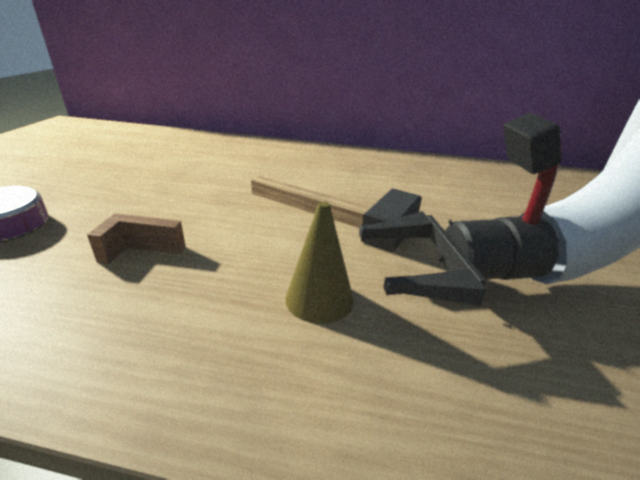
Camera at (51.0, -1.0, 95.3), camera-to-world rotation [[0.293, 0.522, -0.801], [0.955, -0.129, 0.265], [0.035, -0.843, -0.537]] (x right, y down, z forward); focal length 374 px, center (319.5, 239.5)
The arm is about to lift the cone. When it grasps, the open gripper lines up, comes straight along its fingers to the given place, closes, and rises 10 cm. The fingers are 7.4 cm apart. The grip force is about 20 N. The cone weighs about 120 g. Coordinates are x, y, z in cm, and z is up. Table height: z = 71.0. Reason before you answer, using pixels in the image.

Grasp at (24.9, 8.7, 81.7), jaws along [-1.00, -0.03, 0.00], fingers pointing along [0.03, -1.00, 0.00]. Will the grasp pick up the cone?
Open fingertips: (320, 180) and (352, 219)
Their height above the table: 10.7 cm
Way in: clear.
Between the pads: nothing. They close 0.4 cm short of it.
Answer: No
